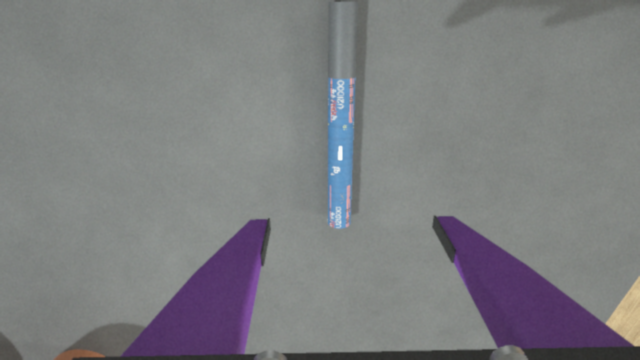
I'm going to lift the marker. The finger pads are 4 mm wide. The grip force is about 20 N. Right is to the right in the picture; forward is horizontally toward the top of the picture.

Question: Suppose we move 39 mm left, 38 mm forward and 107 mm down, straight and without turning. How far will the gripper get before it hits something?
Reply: All the way

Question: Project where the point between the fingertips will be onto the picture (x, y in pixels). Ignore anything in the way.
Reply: (258, 48)

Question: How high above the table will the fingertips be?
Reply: 34 mm

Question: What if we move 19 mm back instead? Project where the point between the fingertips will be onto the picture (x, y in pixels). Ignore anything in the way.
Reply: (349, 274)

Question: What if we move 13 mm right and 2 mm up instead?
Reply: (398, 226)

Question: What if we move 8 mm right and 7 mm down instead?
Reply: (375, 209)

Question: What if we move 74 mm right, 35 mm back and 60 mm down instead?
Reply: (492, 219)
